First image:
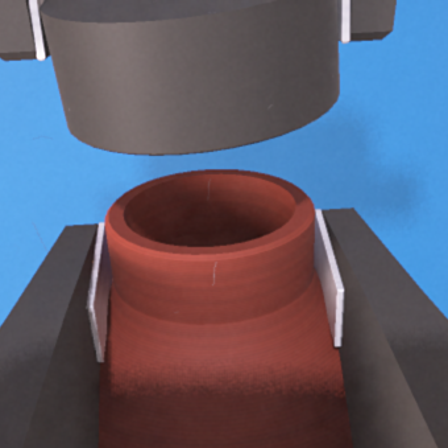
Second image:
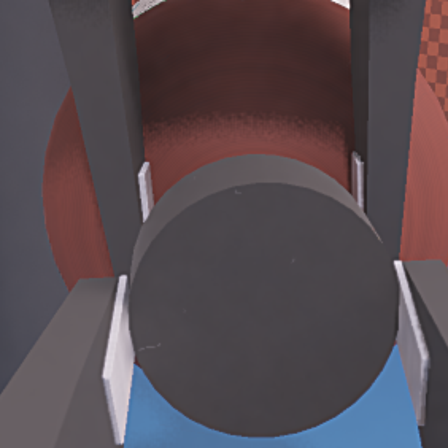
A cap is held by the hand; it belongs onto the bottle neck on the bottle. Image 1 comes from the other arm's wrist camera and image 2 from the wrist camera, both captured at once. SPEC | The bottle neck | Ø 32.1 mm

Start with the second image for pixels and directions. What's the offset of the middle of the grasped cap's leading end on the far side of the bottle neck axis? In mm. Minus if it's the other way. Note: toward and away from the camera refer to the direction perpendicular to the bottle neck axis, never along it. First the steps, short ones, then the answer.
The second image: leading end at (257, 280), bottle neck at (258, 276)
The first image: leading end at (203, 104), bottle neck at (209, 207)
Let g be the gap along the axis, d the offset away from the second image's camera, and s the offset to the right in the second image
s ≈ -0.1 mm
In the second image it looks 0.5 mm out along the axis: 0.35 g + 0.94 d = 0.5
In the first image it looks 13.5 mm out along the axis: 0.91 g + 0.41 d = 13.5
Solving: g = 17.5 mm, d = -6.0 mm
Answer: -6.0
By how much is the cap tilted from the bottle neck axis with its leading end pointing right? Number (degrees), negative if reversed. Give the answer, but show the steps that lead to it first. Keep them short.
Leading end at (257, 280)
10 mm back along its center line: (263, 305)
If it were straight, that would be at (258, 305)
The difference has a component of 4.8 px right
At about 7.26 px/mm, that's 4.8 / 7.26 = 0.7 mm
Its back end leans asin(0.7 / 10) = 4° that way, so its leading end points left
Answer: -4
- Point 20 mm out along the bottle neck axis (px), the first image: (200, 72)
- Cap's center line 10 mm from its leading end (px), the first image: (192, 25)
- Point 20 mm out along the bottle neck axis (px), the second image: (260, 324)
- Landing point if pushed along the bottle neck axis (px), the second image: (255, 241)
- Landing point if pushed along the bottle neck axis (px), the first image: (211, 224)
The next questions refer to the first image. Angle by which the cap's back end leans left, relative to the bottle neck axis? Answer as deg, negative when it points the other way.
4
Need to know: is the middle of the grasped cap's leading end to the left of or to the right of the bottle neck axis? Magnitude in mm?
0.1 mm right
